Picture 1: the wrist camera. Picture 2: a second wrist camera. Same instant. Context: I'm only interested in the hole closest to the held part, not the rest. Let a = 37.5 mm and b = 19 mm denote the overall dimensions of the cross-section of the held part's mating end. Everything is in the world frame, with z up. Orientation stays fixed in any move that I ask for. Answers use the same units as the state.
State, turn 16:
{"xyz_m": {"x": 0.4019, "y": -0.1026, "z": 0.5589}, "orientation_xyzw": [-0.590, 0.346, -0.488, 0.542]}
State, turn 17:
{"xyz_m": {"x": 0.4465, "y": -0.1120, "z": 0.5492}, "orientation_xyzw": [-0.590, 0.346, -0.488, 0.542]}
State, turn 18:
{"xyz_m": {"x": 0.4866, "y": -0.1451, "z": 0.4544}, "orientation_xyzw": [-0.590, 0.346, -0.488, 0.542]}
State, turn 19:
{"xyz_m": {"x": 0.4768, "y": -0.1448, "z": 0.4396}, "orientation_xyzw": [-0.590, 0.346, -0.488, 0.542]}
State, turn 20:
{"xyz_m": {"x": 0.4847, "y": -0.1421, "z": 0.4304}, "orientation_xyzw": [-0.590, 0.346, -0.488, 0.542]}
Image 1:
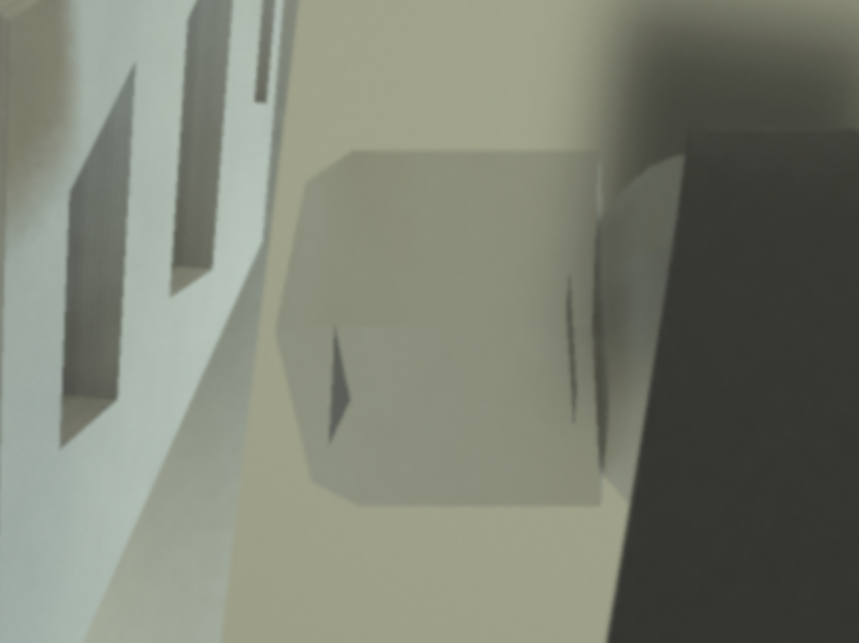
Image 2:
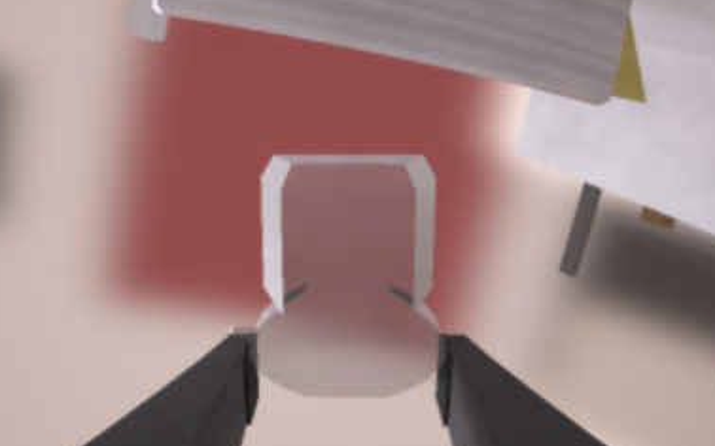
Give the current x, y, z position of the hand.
{"x": 0.4847, "y": -0.1421, "z": 0.4304}
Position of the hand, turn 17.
{"x": 0.4465, "y": -0.1120, "z": 0.5492}
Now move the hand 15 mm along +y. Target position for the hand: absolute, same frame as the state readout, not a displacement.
{"x": 0.4847, "y": -0.1271, "z": 0.4304}
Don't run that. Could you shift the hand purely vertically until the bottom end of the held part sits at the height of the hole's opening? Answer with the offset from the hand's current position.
{"x": 0.0000, "y": 0.0000, "z": -0.0220}
